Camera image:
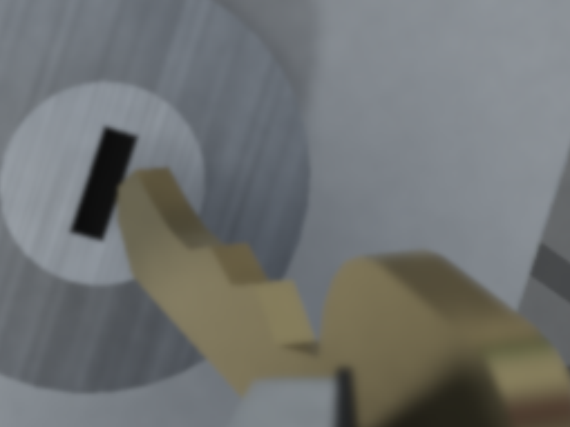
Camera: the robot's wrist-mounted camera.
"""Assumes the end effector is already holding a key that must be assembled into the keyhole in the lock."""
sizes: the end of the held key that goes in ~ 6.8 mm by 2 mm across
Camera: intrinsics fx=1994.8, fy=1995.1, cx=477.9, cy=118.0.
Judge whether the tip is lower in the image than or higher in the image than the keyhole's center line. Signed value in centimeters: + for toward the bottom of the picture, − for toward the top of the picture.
+0.02

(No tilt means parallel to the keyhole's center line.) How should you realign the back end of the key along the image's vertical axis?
Tilt it up

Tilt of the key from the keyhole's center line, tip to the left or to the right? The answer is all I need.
Left

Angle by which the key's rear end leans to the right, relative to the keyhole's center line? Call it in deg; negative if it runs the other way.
+7

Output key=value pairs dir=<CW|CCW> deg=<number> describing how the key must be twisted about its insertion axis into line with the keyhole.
dir=CW deg=20

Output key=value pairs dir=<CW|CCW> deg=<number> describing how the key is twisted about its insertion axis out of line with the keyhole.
dir=CCW deg=20

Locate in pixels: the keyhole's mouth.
x=103, y=183

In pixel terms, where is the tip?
x=134, y=202

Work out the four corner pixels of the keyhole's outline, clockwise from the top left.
x=104, y=125, x=138, y=135, x=103, y=242, x=68, y=232

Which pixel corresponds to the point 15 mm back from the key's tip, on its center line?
x=221, y=291

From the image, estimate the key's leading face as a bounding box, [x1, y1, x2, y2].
[117, 184, 151, 220]

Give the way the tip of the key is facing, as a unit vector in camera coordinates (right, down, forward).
[-0.45, -0.28, 0.85]

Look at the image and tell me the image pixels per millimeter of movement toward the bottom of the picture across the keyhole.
15.9

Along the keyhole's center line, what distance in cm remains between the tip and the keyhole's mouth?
Hard to tell from nearly end-on: probably 0.00 to 1.40 cm. A side view would help.

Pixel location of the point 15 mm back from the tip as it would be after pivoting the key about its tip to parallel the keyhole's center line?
x=190, y=247

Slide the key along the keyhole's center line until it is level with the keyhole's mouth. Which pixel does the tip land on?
x=114, y=186
